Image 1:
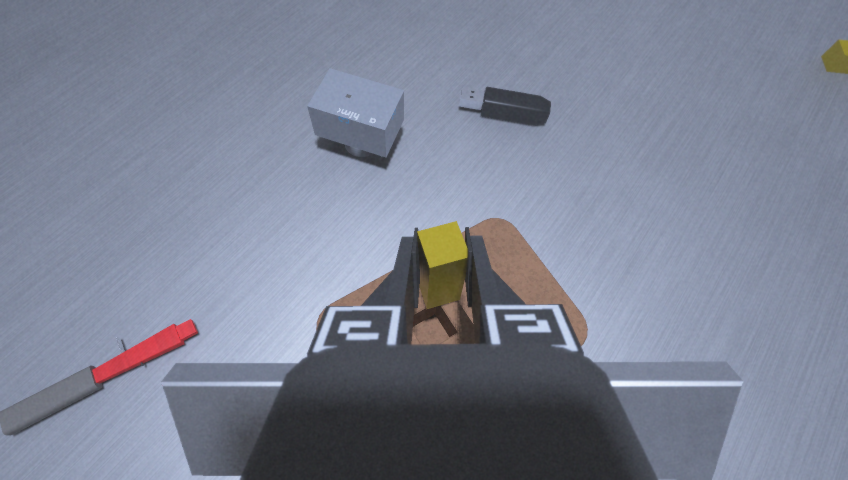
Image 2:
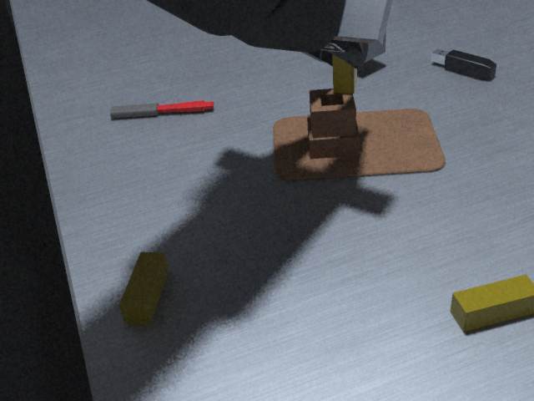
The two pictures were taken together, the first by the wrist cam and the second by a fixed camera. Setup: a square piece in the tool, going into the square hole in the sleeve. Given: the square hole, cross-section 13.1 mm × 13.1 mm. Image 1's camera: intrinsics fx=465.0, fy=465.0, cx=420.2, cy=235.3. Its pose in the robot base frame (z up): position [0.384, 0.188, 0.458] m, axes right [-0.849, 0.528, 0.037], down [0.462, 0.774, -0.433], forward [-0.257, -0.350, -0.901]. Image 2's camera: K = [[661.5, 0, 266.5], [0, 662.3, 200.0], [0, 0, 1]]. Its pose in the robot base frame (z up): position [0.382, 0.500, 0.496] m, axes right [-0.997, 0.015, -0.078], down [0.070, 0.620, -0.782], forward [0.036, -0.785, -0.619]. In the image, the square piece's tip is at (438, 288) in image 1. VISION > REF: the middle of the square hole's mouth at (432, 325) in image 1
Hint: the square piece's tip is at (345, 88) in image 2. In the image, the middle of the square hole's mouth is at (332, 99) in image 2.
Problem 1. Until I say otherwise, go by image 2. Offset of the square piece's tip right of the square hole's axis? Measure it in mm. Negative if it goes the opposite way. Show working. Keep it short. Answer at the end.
Tip at (345, 88), square hole at (332, 99)
Gap along the axis ≈ 0.9 mm
Pushed straight in, it lands at (345, 89)
Its miss has a component of 13.3 px right
Scale that way ≈ 1.69 px/mm
Offset = 13.3 / 1.69 = 7.9 mm
So: 7.9

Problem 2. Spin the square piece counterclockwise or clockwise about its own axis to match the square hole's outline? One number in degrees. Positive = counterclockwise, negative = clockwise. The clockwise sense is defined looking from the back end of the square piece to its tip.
14

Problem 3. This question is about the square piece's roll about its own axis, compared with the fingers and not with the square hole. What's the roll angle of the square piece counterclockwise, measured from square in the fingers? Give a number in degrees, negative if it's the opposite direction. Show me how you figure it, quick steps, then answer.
Across its tip, its midline runs from (335, 88) to (355, 88)
Square in the fingers, that would run from (336, 86) to (354, 90)
So it's rolled about 17° counterclockwise
So: 17

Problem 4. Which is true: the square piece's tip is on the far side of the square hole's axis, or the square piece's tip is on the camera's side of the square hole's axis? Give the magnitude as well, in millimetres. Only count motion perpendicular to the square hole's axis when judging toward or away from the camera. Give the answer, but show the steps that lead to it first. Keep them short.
Image 2: tip at (345, 88), square hole at (332, 99)
Image 1: tip at (438, 288), square hole at (432, 325)
Let g be the gap along the axis, d the offset away from image 2's camera, and s the offset to the right in image 2
s ≈ 7.9 mm
In image 2 it looks 6.1 mm out along the axis: 0.87 g + 0.5 d - 0.01 s = 6.1
In image 1 it looks -0.8 mm across the axis (right is positive): -0.64 d + 0.77 s = -0.8
Solving: g = 0.9 mm, d = 10.8 mm
So: Far side, 10.8 mm

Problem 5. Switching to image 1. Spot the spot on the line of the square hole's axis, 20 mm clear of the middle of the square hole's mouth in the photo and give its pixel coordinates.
(435, 308)

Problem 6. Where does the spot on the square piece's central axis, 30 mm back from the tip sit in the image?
(442, 252)

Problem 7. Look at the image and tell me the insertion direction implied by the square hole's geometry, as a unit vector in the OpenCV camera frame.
[-0.04, 0.43, 0.90]

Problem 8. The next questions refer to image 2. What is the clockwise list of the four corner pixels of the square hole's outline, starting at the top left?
(320, 94), (342, 92), (344, 104), (321, 105)

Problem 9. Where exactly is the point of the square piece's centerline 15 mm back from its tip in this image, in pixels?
(344, 65)

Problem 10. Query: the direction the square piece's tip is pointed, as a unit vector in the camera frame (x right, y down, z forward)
[0.08, 0.81, 0.58]

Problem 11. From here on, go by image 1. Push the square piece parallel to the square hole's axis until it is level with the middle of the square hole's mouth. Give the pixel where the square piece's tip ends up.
(437, 289)
